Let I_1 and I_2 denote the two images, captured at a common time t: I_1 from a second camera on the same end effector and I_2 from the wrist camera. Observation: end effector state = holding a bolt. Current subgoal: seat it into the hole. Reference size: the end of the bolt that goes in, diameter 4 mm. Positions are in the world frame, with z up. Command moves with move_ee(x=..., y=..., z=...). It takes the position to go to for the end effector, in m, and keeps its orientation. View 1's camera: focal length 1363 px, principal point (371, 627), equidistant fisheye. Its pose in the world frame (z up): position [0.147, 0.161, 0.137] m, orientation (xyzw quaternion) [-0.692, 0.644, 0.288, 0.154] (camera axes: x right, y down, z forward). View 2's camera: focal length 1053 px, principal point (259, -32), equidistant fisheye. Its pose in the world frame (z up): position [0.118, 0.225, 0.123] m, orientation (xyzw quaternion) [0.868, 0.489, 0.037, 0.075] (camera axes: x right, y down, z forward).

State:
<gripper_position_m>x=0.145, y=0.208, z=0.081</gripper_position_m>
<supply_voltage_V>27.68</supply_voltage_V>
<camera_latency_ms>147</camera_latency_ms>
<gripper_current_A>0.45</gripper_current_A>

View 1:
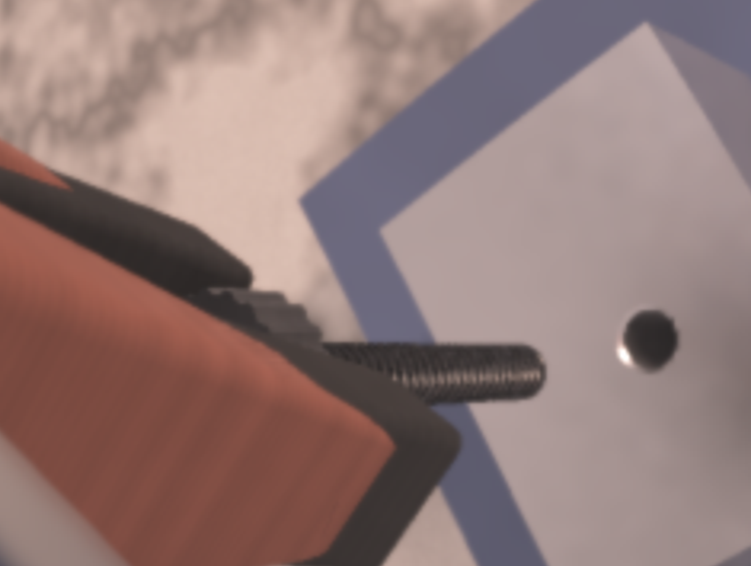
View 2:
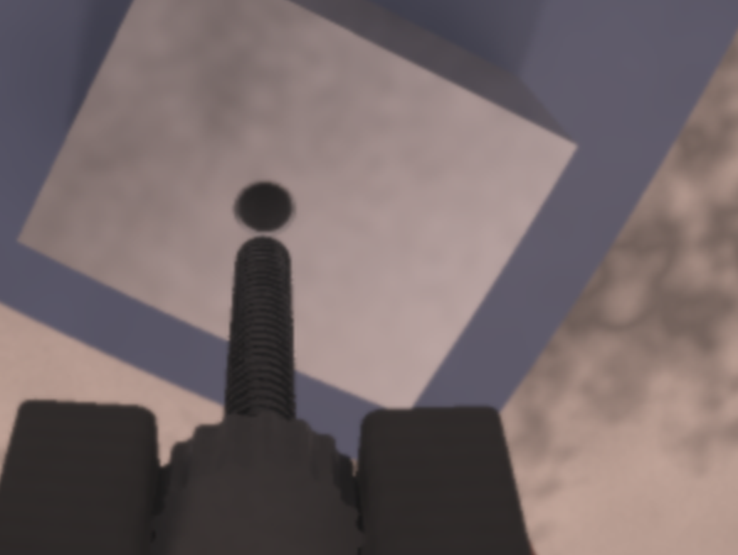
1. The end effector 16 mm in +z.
move_ee(x=0.145, y=0.208, z=0.097)
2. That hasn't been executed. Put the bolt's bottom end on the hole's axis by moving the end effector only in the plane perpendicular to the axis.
move_ee(x=0.148, y=0.206, z=0.081)
